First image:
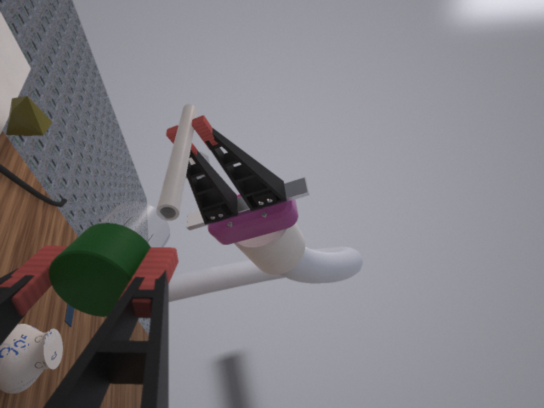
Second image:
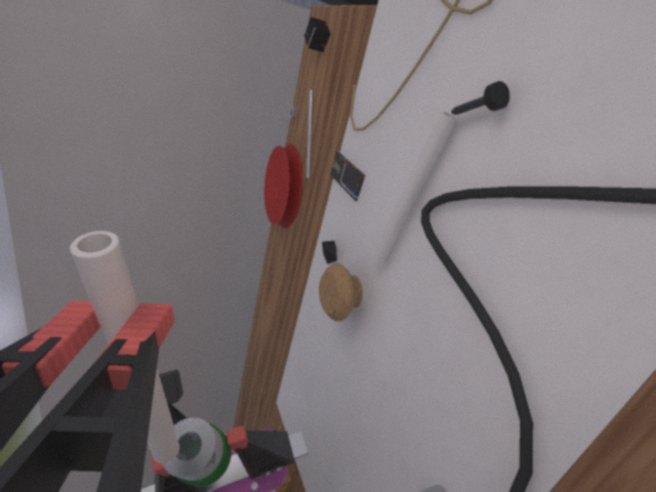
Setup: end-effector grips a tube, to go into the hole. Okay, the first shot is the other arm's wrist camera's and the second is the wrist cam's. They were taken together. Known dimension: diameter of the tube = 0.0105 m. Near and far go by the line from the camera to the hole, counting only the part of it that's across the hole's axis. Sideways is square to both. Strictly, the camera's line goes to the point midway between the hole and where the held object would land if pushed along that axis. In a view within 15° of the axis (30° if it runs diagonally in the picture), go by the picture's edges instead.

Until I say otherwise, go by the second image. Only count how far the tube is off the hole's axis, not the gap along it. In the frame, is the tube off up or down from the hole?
down
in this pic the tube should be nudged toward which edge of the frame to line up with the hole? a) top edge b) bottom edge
a
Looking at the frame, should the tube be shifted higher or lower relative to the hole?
Higher
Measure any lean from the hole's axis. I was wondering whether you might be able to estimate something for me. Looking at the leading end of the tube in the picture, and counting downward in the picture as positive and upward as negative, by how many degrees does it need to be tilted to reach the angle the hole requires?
-16°
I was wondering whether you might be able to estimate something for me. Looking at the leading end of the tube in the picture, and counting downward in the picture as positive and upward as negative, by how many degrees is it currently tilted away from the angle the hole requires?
+16°
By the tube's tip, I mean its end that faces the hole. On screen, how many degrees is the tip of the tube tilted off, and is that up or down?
16°, down
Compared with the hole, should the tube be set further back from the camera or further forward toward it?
Further forward
